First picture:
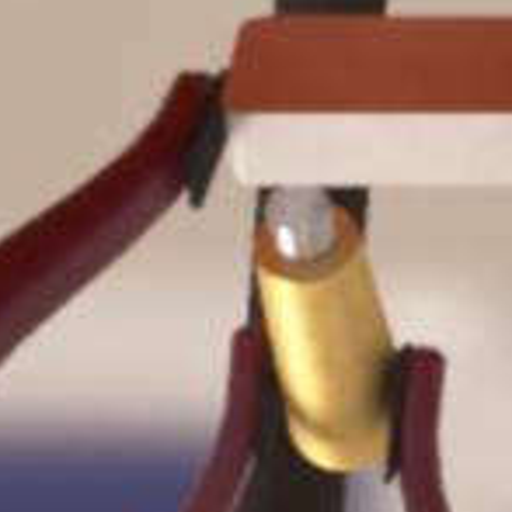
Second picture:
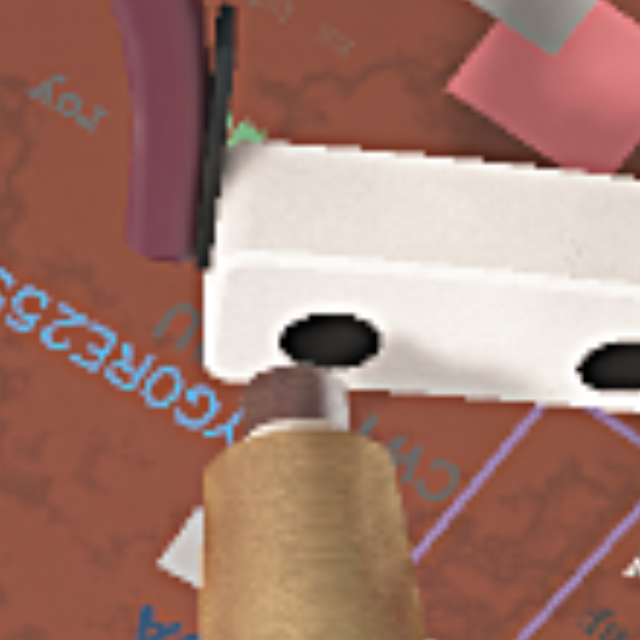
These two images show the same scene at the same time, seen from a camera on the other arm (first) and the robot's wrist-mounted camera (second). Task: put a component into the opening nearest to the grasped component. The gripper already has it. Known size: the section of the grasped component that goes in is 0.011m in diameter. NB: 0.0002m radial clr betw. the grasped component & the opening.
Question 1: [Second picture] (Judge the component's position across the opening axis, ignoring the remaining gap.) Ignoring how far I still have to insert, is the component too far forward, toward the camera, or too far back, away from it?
It's too far forward.

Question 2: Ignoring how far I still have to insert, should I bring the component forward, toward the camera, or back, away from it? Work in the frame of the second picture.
I should bring it back.

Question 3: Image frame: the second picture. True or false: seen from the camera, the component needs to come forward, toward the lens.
False

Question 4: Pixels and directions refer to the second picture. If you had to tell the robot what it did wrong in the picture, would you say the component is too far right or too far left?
I'd say it's too far left.

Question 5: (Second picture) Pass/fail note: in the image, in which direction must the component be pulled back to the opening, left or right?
Right

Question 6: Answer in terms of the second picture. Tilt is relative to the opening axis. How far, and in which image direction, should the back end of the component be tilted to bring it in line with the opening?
4° to the left
